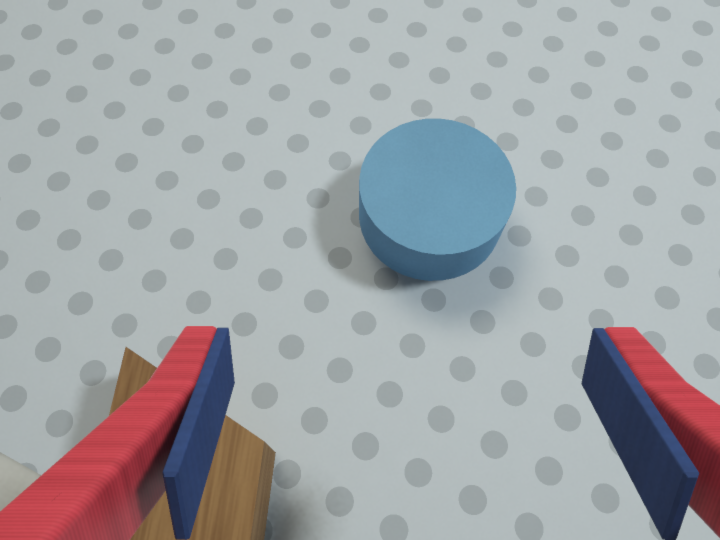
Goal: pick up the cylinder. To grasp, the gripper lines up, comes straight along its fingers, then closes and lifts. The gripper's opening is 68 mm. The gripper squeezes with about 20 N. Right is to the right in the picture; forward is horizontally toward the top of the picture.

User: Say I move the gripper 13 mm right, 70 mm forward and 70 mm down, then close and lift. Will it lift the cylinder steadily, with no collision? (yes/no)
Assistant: yes

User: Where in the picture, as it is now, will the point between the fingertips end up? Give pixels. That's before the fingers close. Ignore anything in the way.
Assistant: (426, 209)

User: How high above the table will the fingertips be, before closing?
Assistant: 17 mm

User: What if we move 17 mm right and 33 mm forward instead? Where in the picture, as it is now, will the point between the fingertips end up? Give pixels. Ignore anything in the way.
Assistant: (484, 203)

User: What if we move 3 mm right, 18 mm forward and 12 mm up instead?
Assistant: (425, 242)

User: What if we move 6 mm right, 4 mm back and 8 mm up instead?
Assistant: (448, 364)

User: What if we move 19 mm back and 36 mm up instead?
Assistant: (436, 424)
